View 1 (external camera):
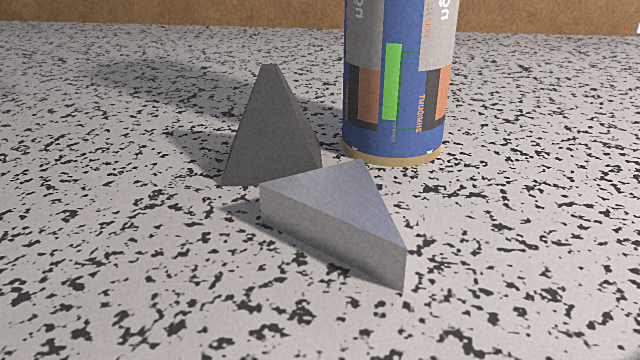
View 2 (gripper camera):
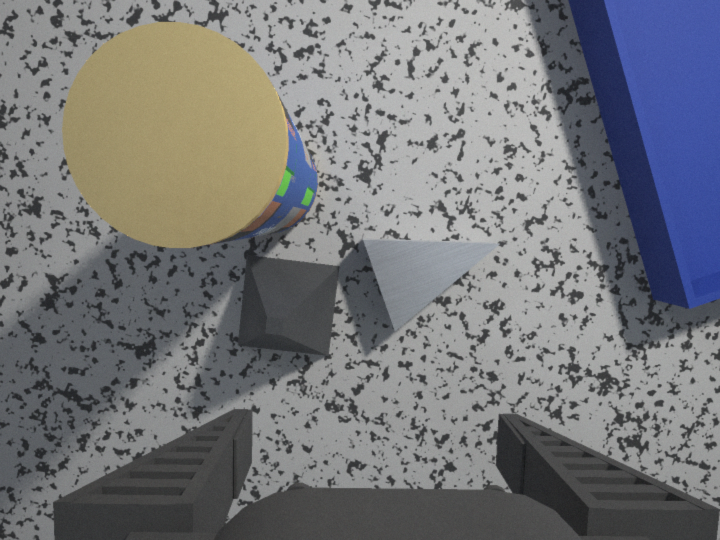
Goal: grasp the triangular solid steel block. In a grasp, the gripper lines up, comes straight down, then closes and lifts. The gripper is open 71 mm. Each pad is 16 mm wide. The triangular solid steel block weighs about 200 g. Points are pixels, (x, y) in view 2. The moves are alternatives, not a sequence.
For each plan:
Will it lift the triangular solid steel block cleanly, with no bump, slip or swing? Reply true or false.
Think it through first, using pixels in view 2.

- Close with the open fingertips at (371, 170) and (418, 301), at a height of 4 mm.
Way in: a finger hits the triangular solid steel block at (426, 304).
Answer: false

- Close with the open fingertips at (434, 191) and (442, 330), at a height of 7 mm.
Way in: clear.
The fingers overlap it by 11 mm from their tips.
Width at the pads: 29 mm
Once gripped, the pads press on it about 20° from head-on.
Weight: about 200 g
Center of mass: (416, 270), 11 mm horizontally from the middle of where it's gripped
The pads can hold that.
Answer: true

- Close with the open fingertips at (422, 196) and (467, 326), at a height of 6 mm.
Way in: clear.
The fingers overlap it by 11 mm from their tips.
Width at the pads: 25 mm
Once gripped, the pads press on it about 20° from head-on.
Weight: about 200 g
Center of mass: (416, 270), 15 mm horizontally from the middle of where it's gripped
The pads can hold that.
Answer: true
